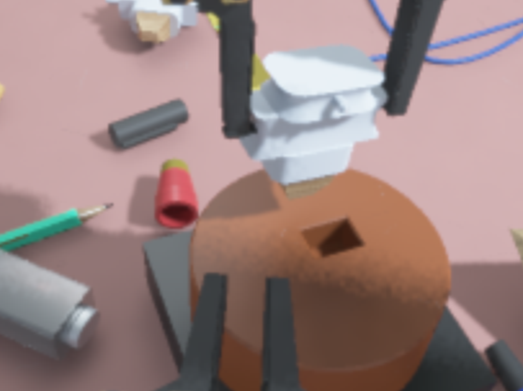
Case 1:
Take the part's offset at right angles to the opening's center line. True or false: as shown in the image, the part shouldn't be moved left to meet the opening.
True
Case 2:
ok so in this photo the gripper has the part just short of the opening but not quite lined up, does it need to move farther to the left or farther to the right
farther to the right
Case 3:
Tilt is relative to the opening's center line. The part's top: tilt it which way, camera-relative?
Toward the camera.
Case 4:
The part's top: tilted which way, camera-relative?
Away from the camera.
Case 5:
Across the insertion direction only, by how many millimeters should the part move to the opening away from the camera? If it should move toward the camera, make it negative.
-9.2 mm
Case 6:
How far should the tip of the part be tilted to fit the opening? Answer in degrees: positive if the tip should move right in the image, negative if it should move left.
+3°
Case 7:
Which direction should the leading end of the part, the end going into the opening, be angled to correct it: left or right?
right
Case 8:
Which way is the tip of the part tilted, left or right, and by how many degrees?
Left, 3 degrees
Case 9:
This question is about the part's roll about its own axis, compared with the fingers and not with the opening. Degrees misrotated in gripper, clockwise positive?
-9°
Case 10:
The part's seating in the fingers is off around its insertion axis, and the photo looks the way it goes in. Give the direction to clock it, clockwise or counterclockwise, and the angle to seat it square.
clockwise, 9°
